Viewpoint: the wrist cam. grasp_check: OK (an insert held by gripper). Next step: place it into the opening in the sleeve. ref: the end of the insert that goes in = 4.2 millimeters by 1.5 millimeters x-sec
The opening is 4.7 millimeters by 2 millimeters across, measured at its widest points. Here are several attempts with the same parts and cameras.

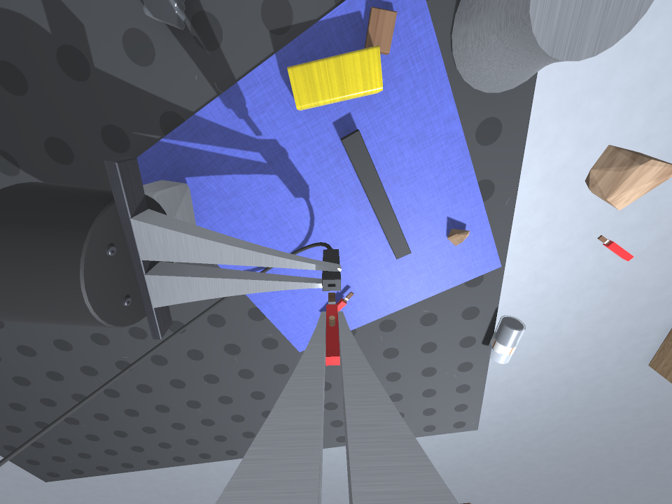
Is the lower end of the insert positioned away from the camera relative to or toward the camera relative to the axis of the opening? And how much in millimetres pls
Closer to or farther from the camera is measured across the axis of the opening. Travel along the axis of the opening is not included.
0 mm
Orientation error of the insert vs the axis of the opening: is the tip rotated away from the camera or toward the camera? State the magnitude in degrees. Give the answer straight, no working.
0°
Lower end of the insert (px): (331, 293)
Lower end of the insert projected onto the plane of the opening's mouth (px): (331, 285)
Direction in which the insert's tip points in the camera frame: [-0.03, -0.47, 0.88]

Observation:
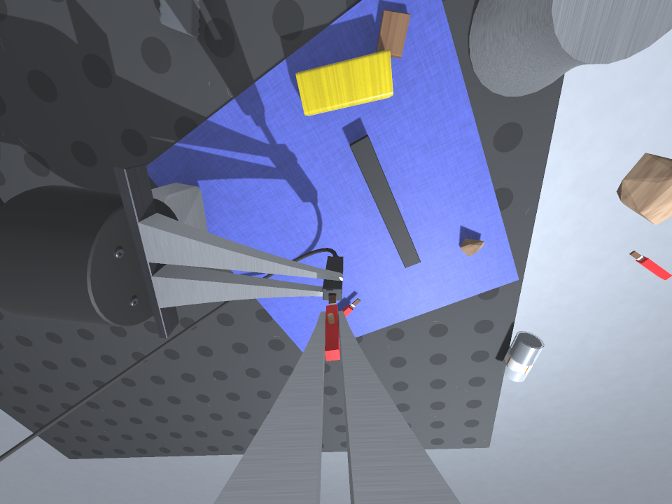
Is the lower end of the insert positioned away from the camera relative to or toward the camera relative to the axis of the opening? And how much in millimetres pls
Toward, 1 mm
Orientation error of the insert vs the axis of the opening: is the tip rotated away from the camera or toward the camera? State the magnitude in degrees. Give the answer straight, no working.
Away, 7°
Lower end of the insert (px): (332, 296)
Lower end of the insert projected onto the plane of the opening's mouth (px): (332, 293)
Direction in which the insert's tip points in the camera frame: [-0.01, -0.37, 0.93]

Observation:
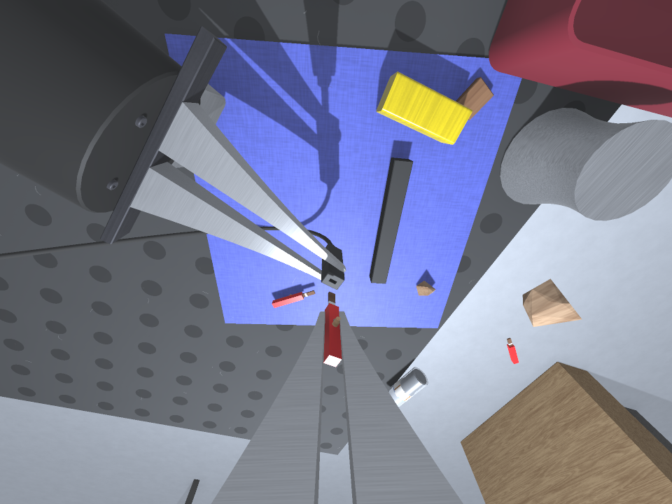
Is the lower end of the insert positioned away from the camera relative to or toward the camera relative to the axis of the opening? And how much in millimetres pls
Away, 3 mm
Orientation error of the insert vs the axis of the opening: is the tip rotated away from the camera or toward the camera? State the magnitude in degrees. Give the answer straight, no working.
0°
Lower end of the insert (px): (331, 293)
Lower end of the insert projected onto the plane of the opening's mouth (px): (331, 285)
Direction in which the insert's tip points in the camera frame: [-0.03, -0.47, 0.88]
